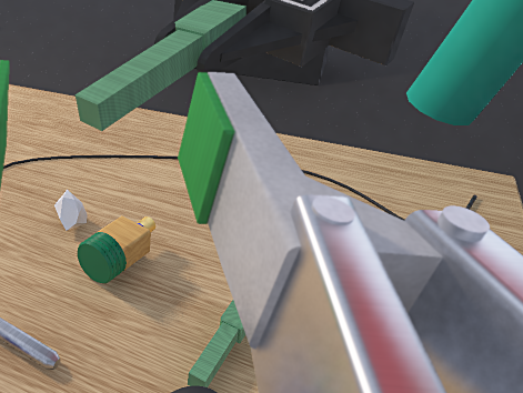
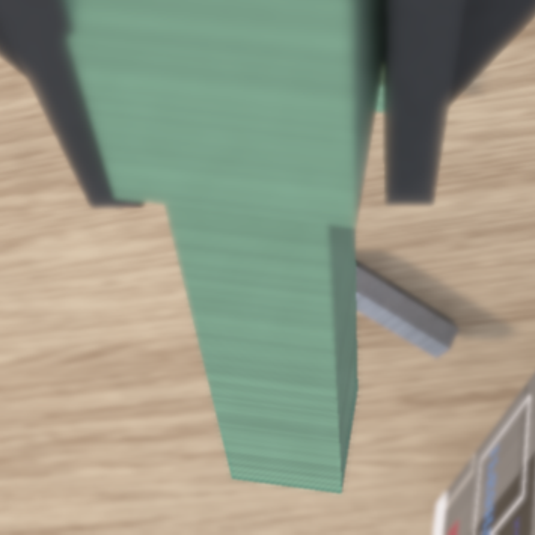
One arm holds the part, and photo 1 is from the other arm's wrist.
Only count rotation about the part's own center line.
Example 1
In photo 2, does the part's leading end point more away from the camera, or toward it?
away
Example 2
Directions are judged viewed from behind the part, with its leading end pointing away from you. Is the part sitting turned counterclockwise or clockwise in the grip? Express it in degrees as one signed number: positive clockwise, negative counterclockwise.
9
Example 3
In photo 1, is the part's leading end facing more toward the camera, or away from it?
toward
